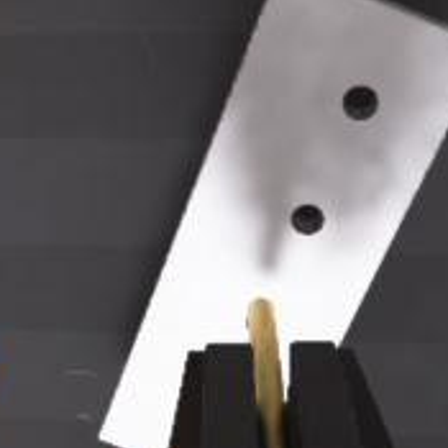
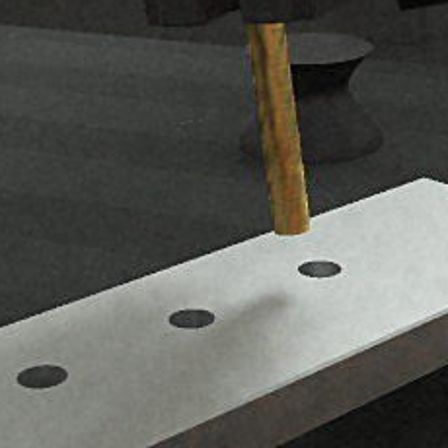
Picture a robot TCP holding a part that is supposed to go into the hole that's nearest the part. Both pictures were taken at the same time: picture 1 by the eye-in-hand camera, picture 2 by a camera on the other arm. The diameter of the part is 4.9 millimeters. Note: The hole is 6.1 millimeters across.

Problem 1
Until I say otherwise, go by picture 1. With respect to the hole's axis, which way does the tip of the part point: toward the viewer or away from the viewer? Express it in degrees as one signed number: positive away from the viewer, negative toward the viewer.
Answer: 1
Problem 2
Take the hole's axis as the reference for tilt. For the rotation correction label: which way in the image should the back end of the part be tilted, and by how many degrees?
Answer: Left, 6°
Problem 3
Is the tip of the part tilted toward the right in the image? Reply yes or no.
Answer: no
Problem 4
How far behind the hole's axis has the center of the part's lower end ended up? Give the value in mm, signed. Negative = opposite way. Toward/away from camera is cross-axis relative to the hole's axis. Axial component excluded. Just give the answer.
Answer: -7.4
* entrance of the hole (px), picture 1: [260, 323]
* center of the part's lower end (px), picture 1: [260, 309]
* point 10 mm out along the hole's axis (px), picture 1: [256, 350]
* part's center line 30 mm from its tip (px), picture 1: [269, 406]
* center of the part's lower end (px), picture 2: [292, 229]
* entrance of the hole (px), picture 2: [319, 269]
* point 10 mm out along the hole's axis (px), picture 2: [318, 200]
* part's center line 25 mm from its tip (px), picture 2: [268, 46]
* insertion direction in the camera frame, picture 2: [0.03, 0.97, 0.24]
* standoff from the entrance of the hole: 8.4 mm
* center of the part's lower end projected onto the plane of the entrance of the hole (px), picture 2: [293, 288]
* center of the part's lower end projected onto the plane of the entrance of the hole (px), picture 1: [263, 288]
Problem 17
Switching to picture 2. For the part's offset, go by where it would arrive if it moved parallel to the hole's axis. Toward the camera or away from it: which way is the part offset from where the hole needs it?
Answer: Toward
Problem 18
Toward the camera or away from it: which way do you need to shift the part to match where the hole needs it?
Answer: Away
